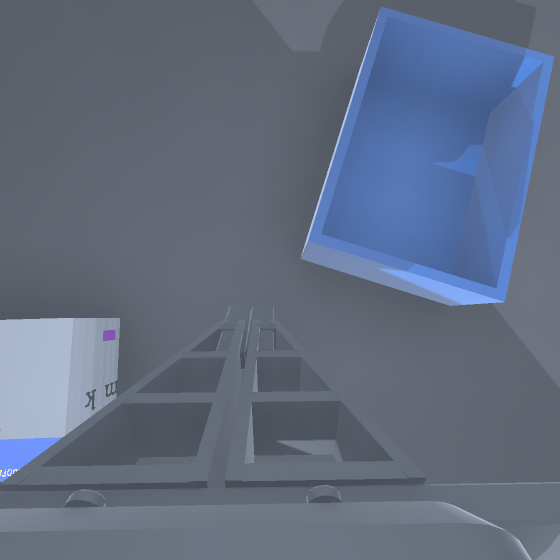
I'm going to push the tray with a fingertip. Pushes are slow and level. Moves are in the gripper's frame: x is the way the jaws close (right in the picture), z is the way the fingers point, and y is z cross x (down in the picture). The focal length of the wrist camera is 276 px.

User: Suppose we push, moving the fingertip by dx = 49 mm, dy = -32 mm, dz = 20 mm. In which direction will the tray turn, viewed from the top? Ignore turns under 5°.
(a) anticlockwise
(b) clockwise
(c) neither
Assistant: c

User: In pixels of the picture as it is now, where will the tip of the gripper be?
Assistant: [360, 228]

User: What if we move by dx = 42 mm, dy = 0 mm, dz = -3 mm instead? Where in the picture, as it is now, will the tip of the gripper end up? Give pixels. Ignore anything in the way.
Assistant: [350, 315]

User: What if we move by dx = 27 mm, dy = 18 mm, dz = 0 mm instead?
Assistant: [312, 347]

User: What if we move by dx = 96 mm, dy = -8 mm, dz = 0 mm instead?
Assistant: [475, 296]
